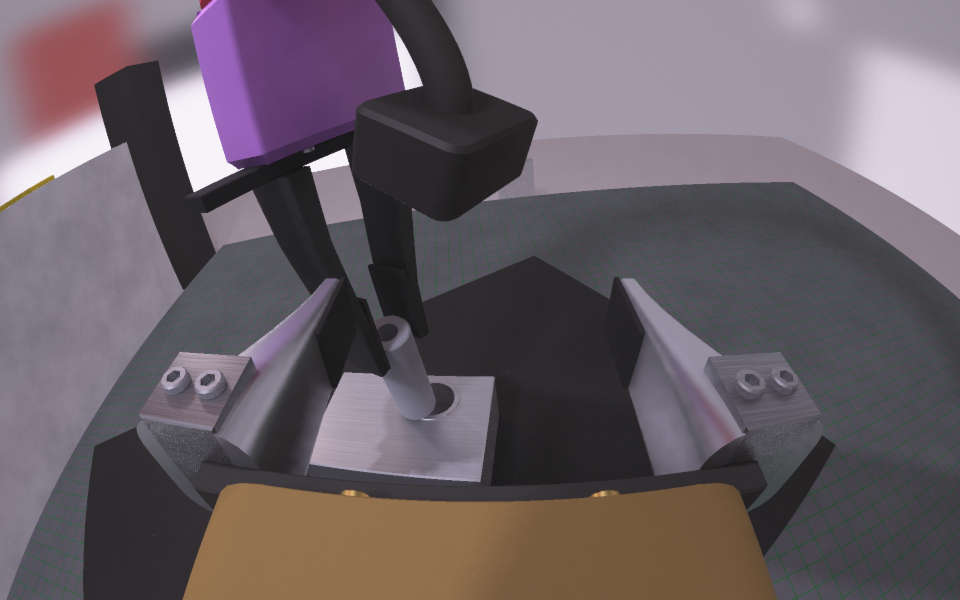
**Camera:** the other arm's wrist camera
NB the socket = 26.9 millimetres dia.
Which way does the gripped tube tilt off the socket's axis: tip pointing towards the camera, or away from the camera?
Away

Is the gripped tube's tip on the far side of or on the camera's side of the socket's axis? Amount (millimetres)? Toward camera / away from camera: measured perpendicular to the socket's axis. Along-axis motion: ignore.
Camera's side, 2.6 mm

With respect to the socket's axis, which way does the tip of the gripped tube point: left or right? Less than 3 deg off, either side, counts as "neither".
Right

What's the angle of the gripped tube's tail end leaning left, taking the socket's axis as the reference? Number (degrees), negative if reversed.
+4
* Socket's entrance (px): (432, 398)
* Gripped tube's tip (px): (416, 403)
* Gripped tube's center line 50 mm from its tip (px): (394, 351)
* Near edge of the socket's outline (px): (437, 414)
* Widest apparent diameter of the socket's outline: 45 px
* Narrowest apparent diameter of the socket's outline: 32 px
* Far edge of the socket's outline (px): (428, 384)
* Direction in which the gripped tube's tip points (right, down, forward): [0.11, 0.70, 0.71]
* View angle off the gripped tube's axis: 34 deg
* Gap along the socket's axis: 2.6 mm
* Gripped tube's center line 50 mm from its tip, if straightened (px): (398, 337)
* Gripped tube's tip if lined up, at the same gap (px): (431, 395)
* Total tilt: 11 deg
